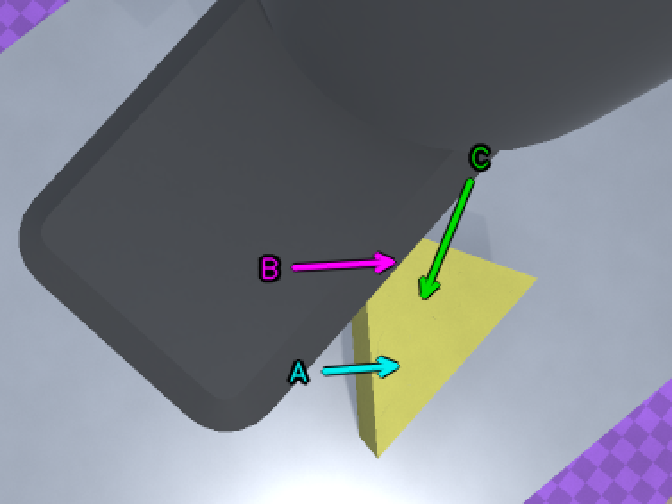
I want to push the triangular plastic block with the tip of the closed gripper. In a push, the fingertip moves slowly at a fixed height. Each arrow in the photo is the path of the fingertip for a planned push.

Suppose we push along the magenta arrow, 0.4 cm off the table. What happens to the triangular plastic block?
It slides, and turns clockwise by about 30° (seen from above).
